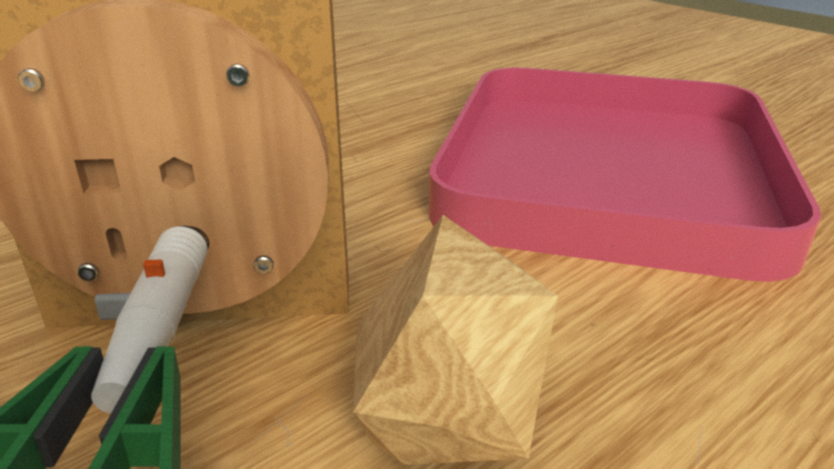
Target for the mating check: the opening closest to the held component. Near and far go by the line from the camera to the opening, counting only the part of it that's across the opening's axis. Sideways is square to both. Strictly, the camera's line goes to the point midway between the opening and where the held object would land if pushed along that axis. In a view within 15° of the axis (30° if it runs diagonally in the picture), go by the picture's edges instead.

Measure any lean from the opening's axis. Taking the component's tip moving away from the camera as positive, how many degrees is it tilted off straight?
2°

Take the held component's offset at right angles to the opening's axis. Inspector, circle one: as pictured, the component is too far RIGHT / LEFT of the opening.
Left

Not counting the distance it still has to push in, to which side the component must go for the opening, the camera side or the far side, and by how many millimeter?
To the far side, 2.6 mm.

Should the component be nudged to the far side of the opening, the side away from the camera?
Yes
